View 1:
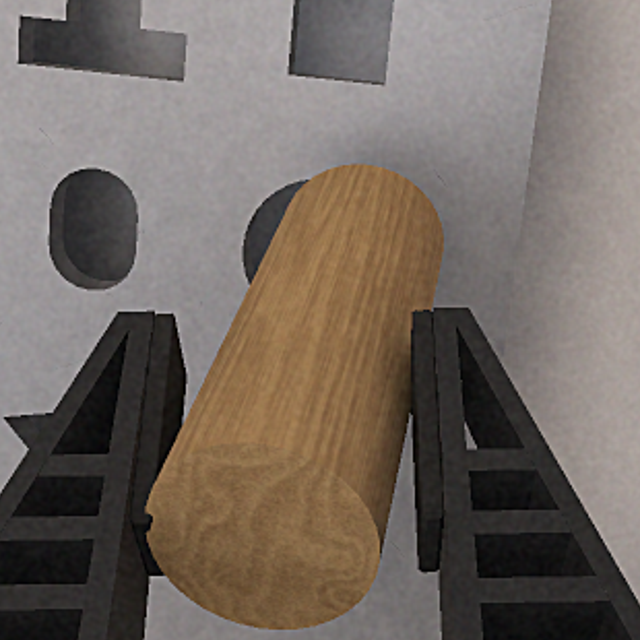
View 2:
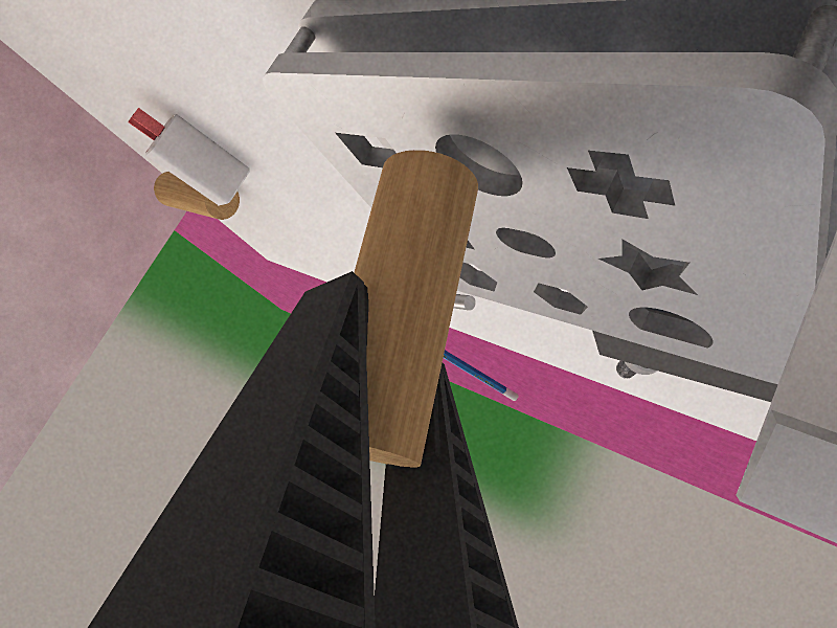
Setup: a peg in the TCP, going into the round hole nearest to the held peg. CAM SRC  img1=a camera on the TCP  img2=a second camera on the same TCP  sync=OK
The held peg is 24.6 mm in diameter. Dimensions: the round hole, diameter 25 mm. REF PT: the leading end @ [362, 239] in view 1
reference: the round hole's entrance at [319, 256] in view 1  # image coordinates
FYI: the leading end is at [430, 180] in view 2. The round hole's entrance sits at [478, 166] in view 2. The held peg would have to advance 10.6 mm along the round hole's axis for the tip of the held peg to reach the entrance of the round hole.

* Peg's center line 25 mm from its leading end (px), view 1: [334, 322]
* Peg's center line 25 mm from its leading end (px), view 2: [408, 268]
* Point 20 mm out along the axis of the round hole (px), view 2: [443, 230]
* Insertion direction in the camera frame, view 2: [0.46, -0.86, 0.22]
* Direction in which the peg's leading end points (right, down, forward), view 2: [0.21, -0.92, 0.34]
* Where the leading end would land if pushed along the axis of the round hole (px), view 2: [449, 146]
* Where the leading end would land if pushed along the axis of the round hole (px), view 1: [368, 227]
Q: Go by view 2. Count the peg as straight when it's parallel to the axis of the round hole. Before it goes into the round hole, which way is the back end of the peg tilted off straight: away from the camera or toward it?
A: The back end is tilted 9° toward the camera.
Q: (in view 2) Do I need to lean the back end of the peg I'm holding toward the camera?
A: No.
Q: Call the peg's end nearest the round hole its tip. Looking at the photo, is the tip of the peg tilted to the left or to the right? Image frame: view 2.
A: To the left.
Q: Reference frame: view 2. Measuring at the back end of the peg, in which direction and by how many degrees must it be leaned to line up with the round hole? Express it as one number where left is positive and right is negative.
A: +14°
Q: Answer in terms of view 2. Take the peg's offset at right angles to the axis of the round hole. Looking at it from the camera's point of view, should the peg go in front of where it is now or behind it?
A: behind
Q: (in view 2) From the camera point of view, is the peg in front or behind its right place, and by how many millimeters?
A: In front, 1.7 mm
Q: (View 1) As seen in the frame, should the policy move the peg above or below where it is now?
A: Below
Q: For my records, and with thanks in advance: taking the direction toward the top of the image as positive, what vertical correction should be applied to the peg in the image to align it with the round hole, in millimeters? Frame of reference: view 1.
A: -4.8 mm
